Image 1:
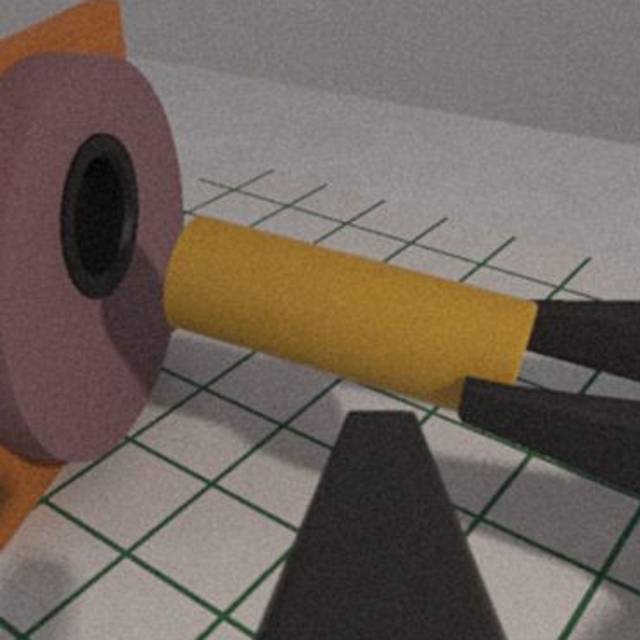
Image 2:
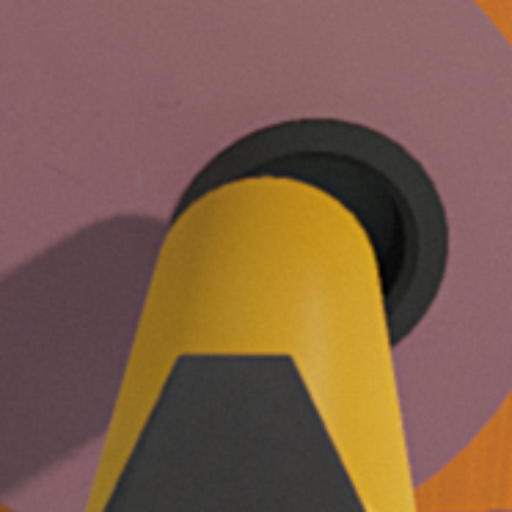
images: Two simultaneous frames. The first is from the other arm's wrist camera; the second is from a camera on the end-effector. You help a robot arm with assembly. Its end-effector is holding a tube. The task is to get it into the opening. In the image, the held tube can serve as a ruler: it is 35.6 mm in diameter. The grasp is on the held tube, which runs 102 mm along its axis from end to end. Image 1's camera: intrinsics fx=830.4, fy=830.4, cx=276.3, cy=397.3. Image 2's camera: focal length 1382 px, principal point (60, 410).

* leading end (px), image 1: (190, 272)
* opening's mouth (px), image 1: (105, 218)
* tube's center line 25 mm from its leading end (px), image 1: (265, 293)
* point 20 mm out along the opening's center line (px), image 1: (164, 224)
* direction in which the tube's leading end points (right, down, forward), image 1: [-0.93, -0.29, 0.23]
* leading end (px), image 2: (264, 285)
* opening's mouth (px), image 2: (307, 257)
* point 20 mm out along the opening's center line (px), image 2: (320, 302)
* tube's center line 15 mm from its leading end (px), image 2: (262, 317)
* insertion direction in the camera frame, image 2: [0.04, -0.49, 0.87]
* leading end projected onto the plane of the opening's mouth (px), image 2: (249, 214)
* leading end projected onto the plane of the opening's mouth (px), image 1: (98, 260)

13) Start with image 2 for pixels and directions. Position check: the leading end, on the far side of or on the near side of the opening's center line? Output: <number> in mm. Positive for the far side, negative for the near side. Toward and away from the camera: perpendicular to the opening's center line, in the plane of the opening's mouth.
-11

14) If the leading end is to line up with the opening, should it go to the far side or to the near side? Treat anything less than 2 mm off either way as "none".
far side

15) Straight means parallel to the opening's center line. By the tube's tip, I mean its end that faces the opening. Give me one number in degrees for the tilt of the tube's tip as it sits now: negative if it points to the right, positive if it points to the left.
-5°

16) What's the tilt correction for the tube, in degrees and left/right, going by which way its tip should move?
5° left

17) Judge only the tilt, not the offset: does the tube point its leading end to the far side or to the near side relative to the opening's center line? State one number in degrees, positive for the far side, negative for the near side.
7
